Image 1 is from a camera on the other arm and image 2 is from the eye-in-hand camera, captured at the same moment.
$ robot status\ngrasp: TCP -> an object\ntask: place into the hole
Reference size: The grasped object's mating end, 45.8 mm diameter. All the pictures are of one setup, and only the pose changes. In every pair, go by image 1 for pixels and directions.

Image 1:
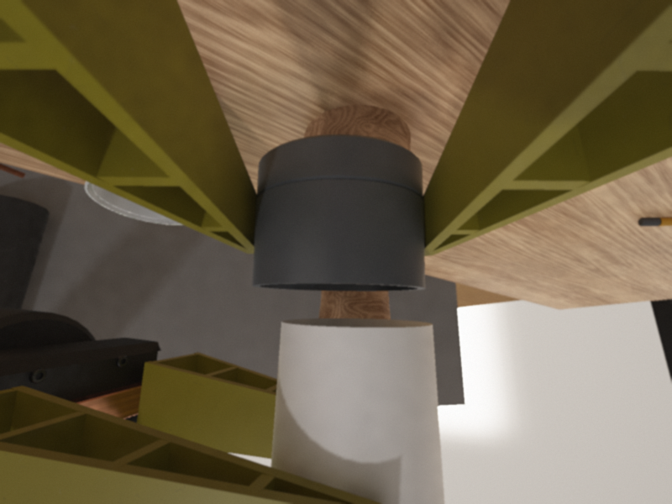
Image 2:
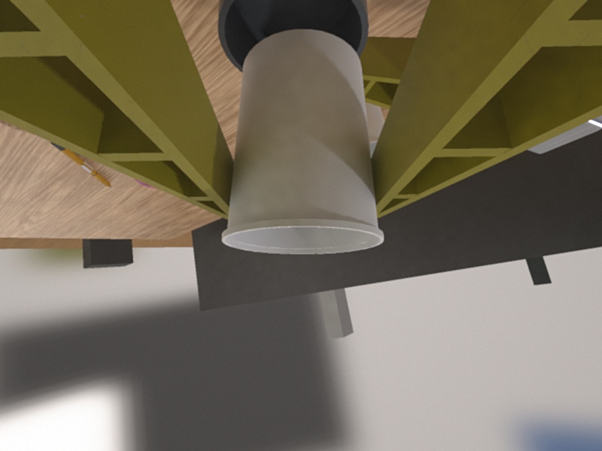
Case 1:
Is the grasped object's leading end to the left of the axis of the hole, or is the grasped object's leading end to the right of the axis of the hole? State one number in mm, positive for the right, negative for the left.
6
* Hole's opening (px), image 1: (338, 288)
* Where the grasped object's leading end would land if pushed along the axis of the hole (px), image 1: (356, 287)

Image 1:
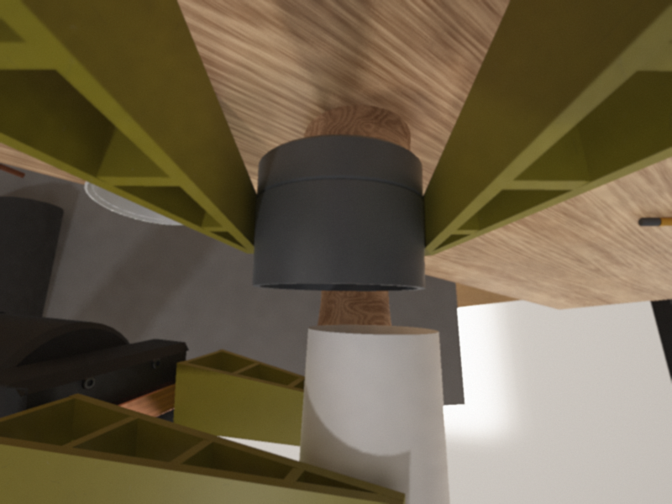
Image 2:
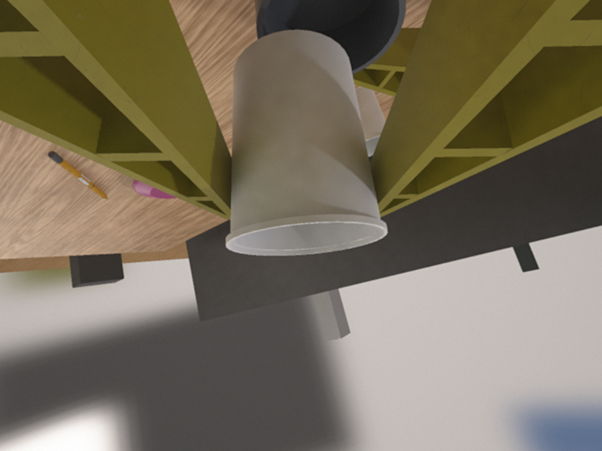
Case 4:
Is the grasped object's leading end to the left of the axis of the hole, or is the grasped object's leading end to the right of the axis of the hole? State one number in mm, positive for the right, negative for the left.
12
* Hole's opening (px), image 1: (338, 288)
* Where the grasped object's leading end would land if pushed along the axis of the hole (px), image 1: (372, 290)
